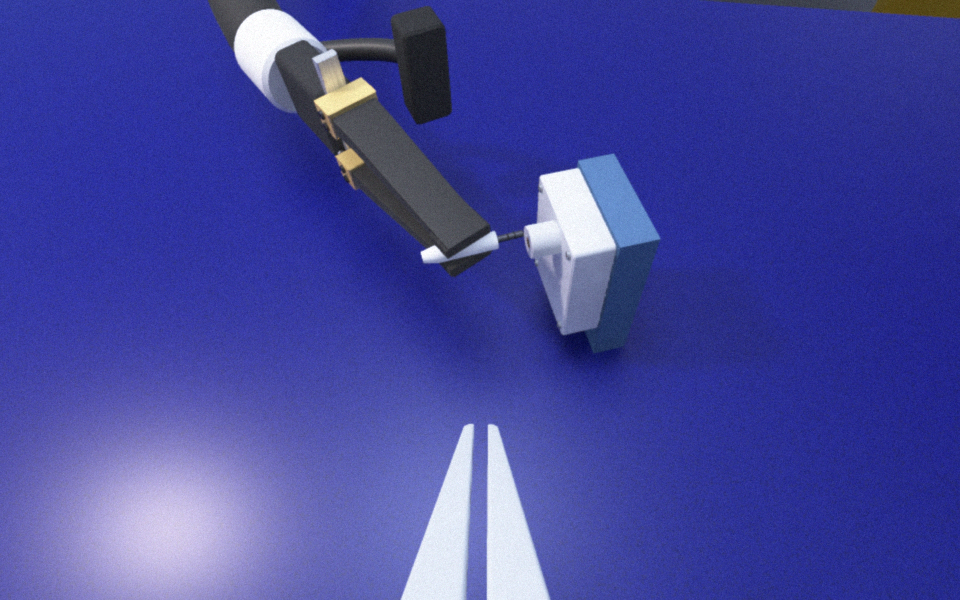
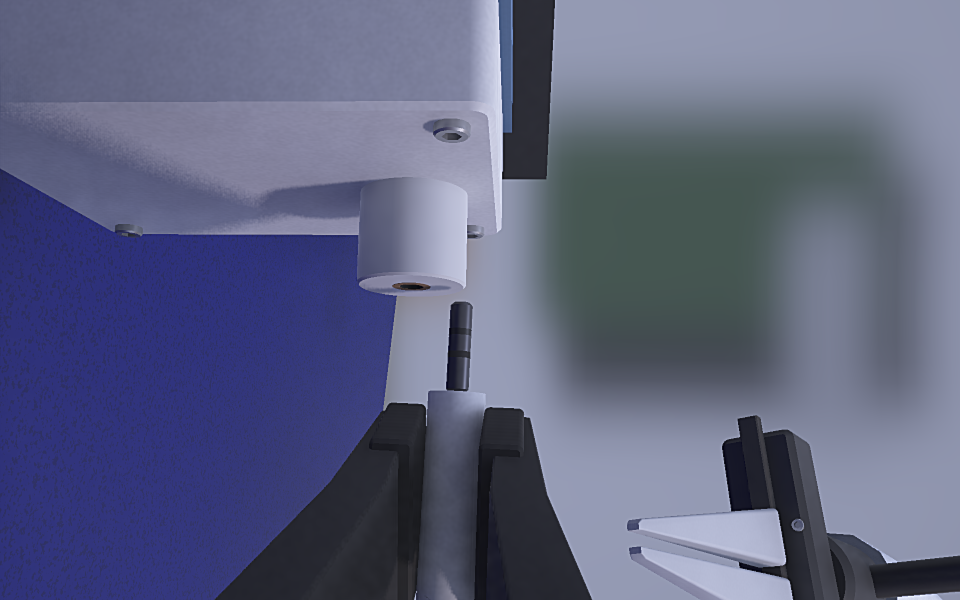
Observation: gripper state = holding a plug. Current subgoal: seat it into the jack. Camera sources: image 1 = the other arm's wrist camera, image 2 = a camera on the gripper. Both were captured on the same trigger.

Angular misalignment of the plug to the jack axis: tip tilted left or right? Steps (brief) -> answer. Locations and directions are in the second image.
Tip at (461, 302)
30 mm back along its center line: (451, 500)
If it were straight, that would be at (457, 500)
The difference has a component of 6.5 px left
At about 6.7 px/mm, that's 6.5 / 6.7 = 1.0 mm
Its tail end leans asin(1.0 / 30) = 2° that way, so its tip points right
Answer: Right
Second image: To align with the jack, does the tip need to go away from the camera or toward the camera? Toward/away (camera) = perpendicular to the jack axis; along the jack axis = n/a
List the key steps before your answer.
The second image: tip at (461, 302), jack at (411, 286)
The first image: tip at (523, 233), jack at (528, 242)
Let g be the gap along the axis, d the offset away from the second image's camera, and s the offset to the right in the second image
s ≈ 7.9 mm
In the second image it looks 2.3 mm out along the axis: 0.98 g + 0.2 d - 0.01 s = 2.3
In the first image it looks -5.1 mm across the axis (down is positive): 0.84 d - 0.54 s = -5.1
Solving: g = 2.6 mm, d = -1.0 mm
Answer: Away
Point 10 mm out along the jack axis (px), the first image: (509, 246)
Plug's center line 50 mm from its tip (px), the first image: (425, 256)
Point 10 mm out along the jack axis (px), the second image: (409, 349)
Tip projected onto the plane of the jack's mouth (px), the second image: (462, 286)
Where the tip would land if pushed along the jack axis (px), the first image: (528, 232)
